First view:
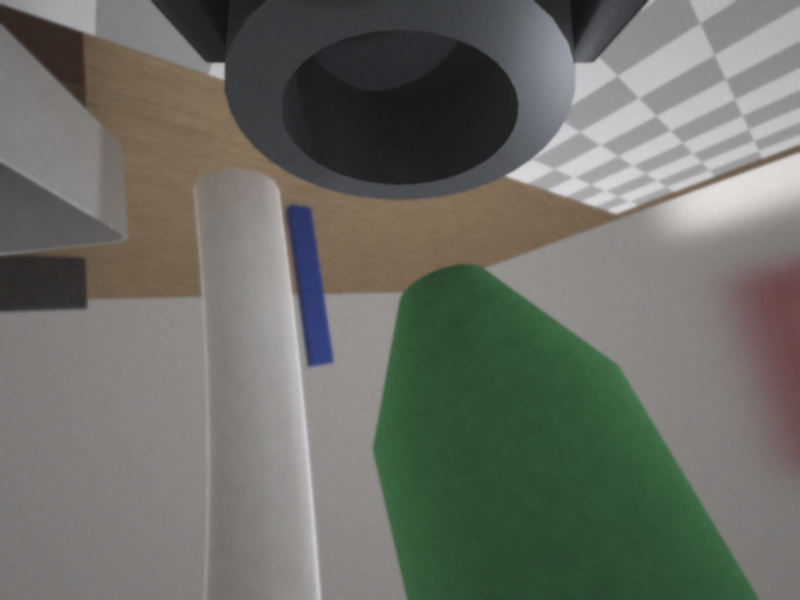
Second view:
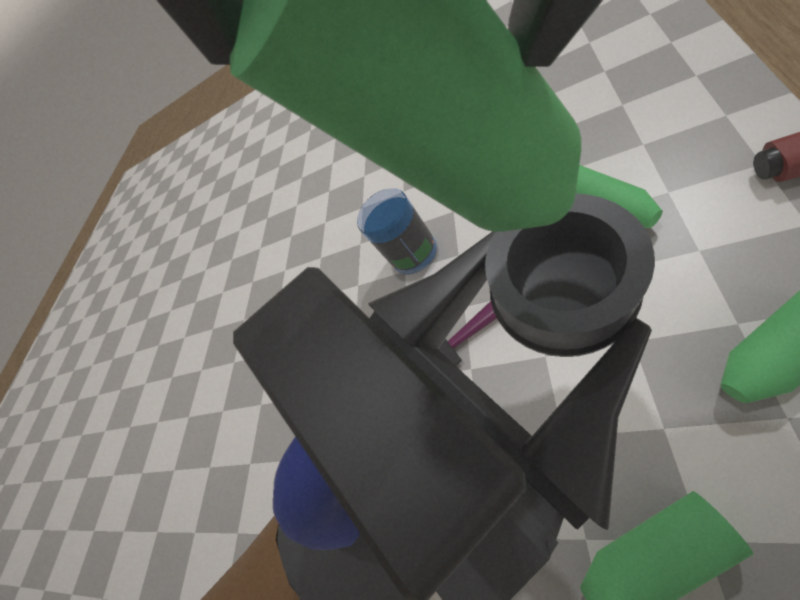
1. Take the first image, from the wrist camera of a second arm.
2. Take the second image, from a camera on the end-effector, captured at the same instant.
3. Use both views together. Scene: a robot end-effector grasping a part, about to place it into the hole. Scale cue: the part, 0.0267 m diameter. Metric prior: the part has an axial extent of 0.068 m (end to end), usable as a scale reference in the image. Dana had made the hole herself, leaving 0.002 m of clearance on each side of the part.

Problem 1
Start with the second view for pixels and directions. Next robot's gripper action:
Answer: Swing the part's back end 24° right and 7° away from the camera, pivoting on its tip. Move the part 0.004 m right and 0.004 m toward the camera. Then push it straight in.
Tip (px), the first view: (443, 292)
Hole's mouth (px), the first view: (399, 130)
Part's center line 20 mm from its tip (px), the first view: (507, 453)
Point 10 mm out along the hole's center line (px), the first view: (399, 200)
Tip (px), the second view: (548, 201)
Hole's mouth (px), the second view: (563, 258)
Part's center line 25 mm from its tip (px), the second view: (489, 148)
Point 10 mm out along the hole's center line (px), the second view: (564, 241)
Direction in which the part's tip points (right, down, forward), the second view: [0.72, 0.22, 0.66]
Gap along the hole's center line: 0.022 m
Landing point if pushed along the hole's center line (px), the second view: (548, 245)
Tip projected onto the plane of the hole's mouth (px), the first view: (440, 135)
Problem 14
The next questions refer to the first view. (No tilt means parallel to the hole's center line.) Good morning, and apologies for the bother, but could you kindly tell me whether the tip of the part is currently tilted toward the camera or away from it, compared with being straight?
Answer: Away
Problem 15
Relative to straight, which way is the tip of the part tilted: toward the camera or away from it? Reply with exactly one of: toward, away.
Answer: away
